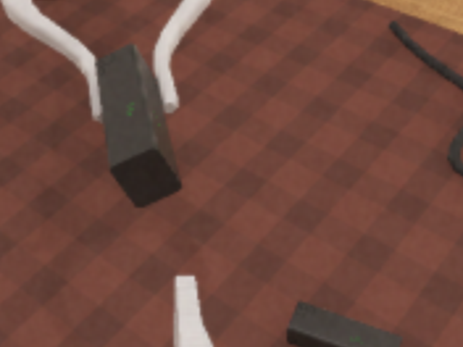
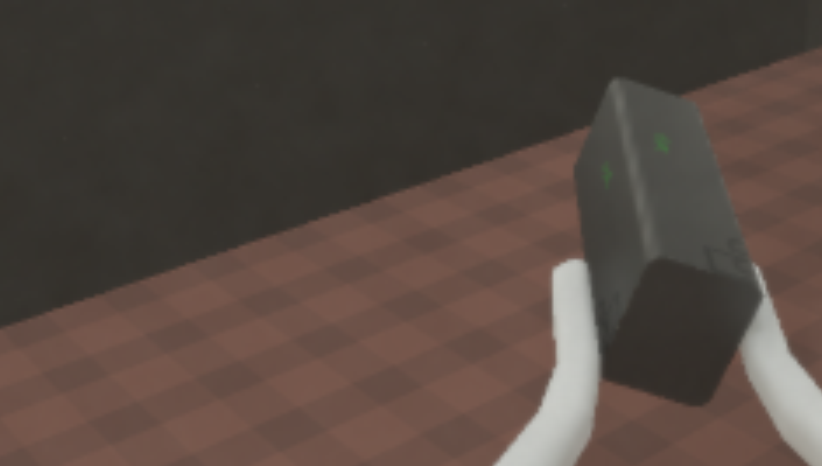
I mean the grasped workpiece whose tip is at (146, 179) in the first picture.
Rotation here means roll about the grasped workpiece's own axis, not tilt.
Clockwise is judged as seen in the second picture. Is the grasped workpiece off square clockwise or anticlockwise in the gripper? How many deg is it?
clockwise, 20.7°
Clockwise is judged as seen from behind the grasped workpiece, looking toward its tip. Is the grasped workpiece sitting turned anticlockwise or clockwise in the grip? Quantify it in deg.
clockwise, 20.7°
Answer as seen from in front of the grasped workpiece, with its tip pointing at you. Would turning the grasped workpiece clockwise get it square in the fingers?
yes
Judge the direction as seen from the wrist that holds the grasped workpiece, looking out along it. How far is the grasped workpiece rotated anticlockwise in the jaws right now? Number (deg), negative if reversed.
-20.7
